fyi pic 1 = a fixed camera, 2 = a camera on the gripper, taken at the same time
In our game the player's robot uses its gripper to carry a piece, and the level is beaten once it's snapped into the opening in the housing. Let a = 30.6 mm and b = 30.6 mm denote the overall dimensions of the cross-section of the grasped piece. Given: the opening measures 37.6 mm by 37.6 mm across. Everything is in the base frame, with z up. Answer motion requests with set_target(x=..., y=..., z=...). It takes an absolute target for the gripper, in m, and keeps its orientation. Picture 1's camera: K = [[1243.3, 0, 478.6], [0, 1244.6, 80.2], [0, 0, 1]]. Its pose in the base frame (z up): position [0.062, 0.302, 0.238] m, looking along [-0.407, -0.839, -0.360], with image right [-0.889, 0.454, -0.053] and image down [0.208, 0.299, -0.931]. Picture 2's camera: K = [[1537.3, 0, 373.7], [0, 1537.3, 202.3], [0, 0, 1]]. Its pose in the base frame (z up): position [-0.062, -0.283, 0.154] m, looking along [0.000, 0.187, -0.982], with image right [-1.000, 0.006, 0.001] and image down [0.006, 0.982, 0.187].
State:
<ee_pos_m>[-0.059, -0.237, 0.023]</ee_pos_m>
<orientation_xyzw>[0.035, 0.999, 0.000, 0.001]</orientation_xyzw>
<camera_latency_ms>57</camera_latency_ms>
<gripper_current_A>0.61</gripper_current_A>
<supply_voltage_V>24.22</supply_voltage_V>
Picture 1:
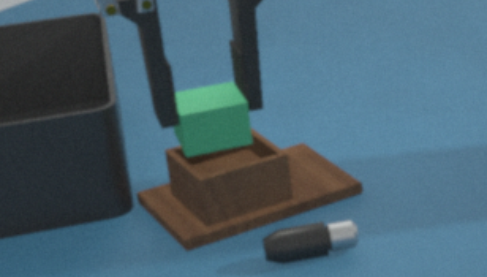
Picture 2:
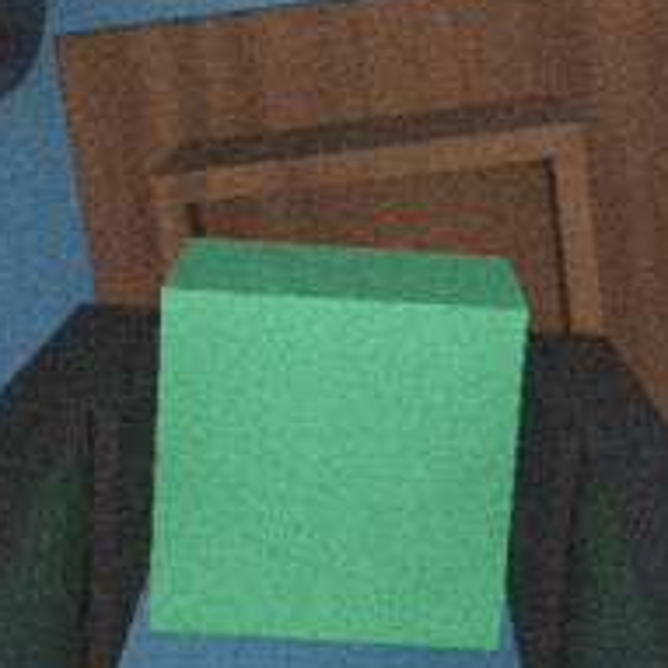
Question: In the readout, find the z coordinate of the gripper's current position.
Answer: 0.023
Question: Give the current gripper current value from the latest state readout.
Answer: 0.61 A
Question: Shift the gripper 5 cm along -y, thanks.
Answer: set_target(x=-0.059, y=-0.287, z=0.023)
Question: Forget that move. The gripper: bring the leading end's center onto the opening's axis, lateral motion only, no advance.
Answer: set_target(x=-0.064, y=-0.239, z=0.023)
